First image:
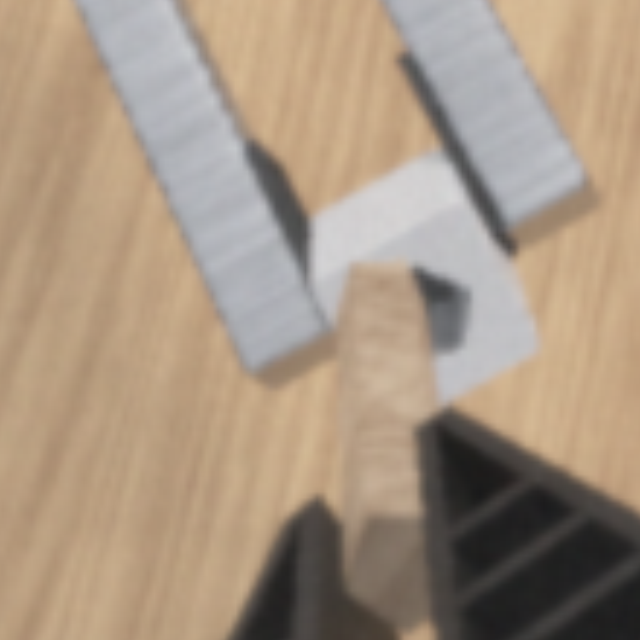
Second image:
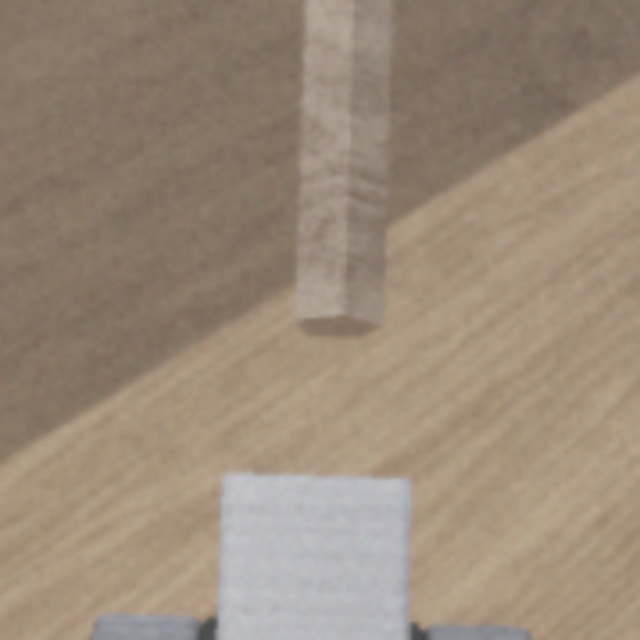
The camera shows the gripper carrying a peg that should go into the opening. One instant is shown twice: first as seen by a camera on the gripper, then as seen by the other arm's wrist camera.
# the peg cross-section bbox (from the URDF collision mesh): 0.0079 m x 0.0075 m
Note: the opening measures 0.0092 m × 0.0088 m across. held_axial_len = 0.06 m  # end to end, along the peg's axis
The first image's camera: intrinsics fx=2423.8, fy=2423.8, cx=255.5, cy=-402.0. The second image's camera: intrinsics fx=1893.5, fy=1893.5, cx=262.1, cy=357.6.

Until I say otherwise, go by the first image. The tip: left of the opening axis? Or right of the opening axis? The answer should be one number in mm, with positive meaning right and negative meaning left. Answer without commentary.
-4
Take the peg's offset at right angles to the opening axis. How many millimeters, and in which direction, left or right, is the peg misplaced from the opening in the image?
4 mm, left
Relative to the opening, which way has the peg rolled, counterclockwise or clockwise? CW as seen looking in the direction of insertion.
counterclockwise
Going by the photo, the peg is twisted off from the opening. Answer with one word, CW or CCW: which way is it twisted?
CCW
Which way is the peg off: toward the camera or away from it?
Toward the camera, 6 mm.
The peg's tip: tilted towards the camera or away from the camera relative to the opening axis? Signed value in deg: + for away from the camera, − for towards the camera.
0
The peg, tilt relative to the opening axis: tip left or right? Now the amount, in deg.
0°
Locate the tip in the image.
[380, 299]
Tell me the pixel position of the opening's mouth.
[426, 316]
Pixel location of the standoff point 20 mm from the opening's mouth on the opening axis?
[438, 385]
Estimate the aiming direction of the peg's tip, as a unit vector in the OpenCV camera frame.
[0.02, 0.01, 1.00]
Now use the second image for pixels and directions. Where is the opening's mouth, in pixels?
[316, 493]
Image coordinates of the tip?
[337, 326]
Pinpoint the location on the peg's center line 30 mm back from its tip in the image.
[346, 12]
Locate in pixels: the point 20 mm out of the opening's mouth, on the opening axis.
[322, 280]
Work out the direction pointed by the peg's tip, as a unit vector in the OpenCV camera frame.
[-0.04, 0.97, -0.25]
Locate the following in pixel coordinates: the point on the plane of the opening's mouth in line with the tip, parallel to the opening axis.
[333, 478]
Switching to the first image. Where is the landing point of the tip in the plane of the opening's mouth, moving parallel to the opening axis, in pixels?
[374, 257]
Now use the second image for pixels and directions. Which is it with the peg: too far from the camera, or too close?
Too close to the camera, 7 mm.
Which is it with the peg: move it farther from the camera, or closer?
Move it farther from the camera, 7 mm.
